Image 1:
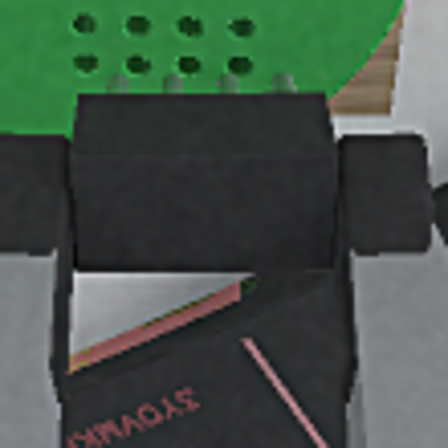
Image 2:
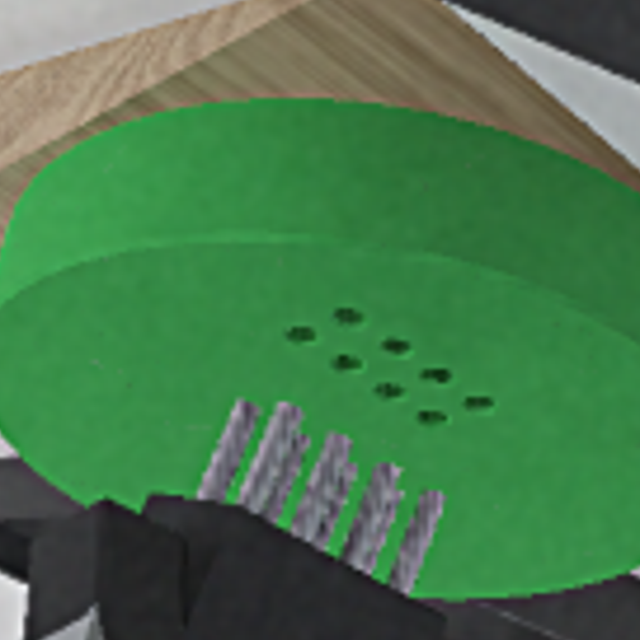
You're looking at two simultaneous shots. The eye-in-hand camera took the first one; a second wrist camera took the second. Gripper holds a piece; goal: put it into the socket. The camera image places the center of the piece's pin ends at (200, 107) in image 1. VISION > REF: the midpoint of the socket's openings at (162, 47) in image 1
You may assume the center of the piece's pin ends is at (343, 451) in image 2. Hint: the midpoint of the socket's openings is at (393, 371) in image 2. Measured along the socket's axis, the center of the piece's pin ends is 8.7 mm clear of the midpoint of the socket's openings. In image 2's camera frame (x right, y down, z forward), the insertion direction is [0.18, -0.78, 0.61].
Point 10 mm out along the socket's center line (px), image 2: (375, 485)
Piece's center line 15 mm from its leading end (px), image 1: (203, 183)
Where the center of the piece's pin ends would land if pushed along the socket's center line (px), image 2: (361, 351)
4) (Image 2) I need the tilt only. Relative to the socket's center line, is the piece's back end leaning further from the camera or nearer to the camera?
Further
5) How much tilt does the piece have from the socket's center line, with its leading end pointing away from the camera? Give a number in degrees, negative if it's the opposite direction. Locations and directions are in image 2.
-12
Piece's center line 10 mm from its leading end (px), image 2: (293, 573)
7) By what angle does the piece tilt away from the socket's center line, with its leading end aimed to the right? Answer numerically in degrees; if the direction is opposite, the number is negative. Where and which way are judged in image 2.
12
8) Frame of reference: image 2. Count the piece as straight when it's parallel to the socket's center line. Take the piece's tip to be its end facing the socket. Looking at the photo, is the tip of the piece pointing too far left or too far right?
It's pointing too far right.
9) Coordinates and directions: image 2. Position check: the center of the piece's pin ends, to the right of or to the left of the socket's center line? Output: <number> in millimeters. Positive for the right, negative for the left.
-2.8
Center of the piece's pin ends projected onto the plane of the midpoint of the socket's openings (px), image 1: (200, 47)
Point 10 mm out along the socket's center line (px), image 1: (160, 116)
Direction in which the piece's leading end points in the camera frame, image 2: [0.37, -0.84, 0.40]
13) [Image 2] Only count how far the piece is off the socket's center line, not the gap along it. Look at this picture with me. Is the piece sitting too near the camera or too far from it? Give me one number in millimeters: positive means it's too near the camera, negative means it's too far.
+2.4 mm
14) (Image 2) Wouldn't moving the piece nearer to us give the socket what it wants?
No
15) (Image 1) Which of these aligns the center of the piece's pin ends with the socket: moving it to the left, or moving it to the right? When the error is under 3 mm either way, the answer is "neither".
Left
